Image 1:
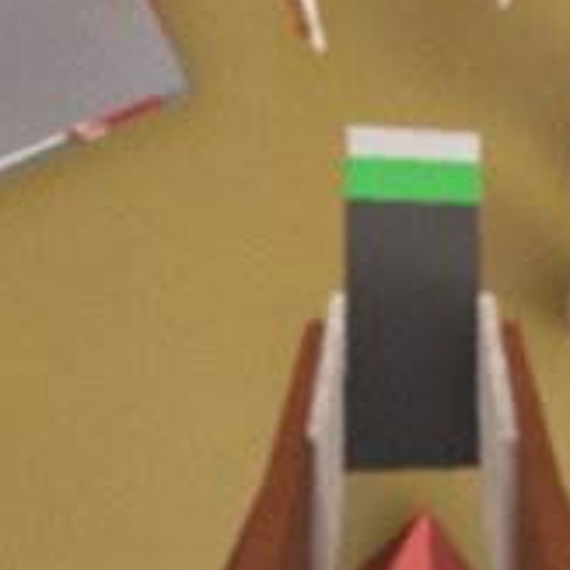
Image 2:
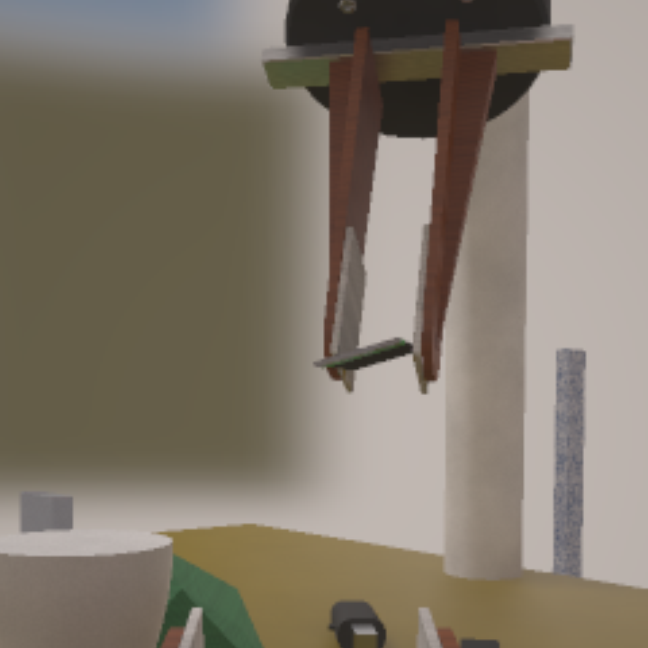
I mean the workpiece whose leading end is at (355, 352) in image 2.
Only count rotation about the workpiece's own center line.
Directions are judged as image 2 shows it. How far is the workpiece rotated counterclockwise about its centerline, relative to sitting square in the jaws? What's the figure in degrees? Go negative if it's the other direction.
16.9
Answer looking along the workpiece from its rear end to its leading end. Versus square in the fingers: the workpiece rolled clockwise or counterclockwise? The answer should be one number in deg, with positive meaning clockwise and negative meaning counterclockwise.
16.9
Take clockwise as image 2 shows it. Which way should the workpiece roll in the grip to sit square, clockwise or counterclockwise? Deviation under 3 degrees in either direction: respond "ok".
Clockwise
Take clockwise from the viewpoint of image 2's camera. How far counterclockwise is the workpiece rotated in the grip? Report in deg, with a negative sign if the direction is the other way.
16.9
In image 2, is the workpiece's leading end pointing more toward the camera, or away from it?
Toward
